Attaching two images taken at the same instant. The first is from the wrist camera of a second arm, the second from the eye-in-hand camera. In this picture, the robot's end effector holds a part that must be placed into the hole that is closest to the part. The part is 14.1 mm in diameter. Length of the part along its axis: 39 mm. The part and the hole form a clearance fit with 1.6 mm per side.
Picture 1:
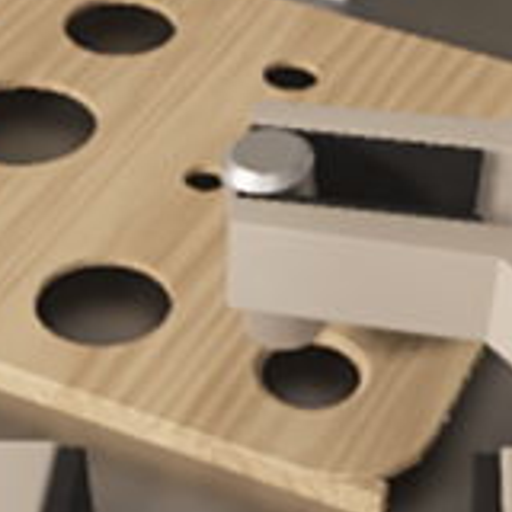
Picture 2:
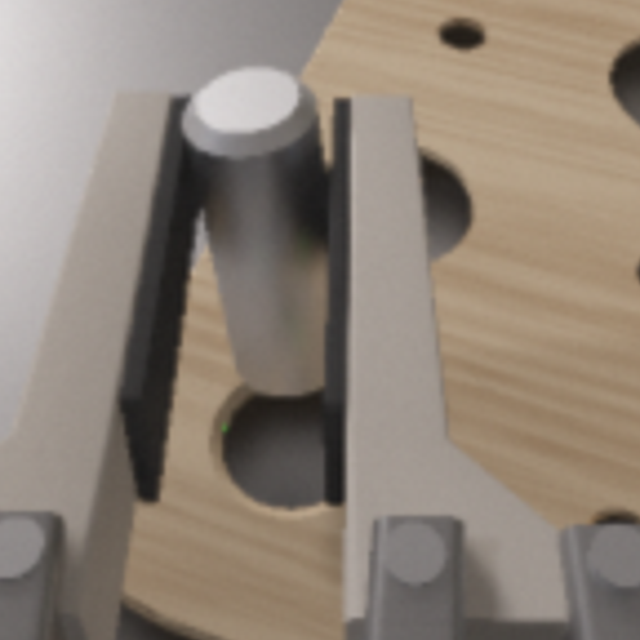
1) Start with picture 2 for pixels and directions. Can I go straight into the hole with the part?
Not yet. Swing the part's top 5.7° right and 6.6° toward the camera, pivoting on its tip. Shift the part 5 mm toward the camera. Then slide it straight in.

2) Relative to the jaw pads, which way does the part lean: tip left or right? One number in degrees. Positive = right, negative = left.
6.2
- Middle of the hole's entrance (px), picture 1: [311, 369]
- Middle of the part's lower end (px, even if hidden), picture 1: [286, 324]
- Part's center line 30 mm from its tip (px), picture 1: [271, 193]
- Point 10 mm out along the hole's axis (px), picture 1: [314, 325]
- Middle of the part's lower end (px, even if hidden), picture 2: [293, 357]
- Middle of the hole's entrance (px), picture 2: [292, 437]
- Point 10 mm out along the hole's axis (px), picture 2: [290, 389]
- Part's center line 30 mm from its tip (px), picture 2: [259, 164]
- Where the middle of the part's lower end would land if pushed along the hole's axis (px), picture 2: [295, 403]
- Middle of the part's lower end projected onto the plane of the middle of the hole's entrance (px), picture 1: [284, 366]

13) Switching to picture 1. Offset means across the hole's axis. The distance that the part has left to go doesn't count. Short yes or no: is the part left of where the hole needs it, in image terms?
Yes

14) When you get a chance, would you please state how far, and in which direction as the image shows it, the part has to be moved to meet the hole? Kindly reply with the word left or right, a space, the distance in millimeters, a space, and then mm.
right 5 mm
